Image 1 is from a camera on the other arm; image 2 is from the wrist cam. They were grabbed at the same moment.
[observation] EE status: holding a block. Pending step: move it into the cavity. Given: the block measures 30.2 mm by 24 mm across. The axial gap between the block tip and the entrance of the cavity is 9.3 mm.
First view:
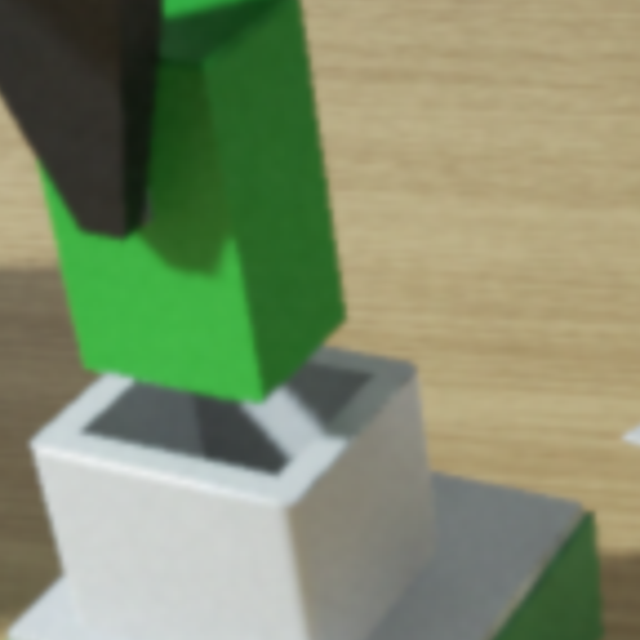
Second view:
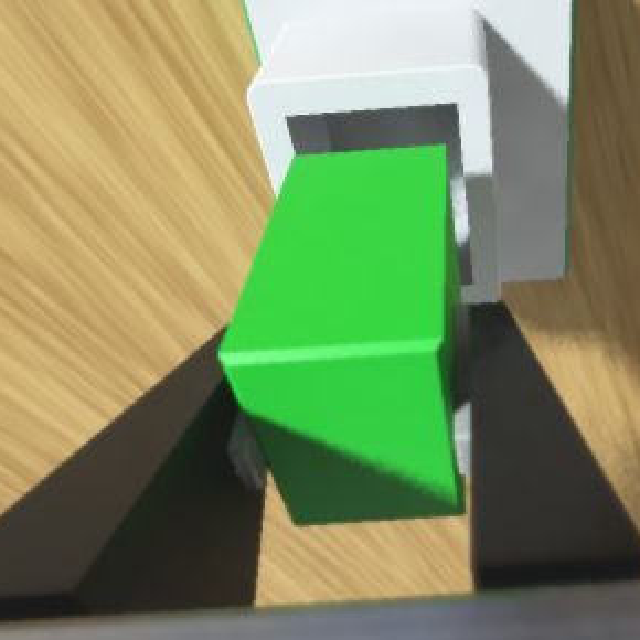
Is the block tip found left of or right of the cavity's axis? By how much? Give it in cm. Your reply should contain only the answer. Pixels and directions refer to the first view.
right, 0.02 cm
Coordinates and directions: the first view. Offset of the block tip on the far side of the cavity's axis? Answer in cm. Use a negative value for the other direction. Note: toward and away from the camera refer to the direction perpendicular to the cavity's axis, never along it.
0.00
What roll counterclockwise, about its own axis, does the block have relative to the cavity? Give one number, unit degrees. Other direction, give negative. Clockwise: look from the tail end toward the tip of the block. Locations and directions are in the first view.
0
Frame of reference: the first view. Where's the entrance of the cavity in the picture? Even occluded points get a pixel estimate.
(226, 403)
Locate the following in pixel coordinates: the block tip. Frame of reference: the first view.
(218, 348)
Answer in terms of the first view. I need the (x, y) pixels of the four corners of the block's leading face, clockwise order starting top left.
(94, 371), (177, 296), (340, 326), (262, 405)
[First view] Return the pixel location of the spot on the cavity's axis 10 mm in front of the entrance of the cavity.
(215, 345)
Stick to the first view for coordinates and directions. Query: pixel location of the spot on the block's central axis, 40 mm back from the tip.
(169, 91)
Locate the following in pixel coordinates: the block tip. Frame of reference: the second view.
(386, 235)
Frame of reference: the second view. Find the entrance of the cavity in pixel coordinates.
(388, 208)
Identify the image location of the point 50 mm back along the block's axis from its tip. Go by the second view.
(358, 446)
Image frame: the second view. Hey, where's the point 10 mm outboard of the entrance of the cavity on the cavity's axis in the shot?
(384, 237)
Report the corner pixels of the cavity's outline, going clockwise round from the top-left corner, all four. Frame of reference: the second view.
(284, 116), (457, 102), (473, 284), (332, 295)
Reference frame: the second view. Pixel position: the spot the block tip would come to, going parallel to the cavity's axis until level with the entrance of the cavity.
(389, 209)
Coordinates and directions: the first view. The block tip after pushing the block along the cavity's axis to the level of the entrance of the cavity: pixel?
(228, 403)
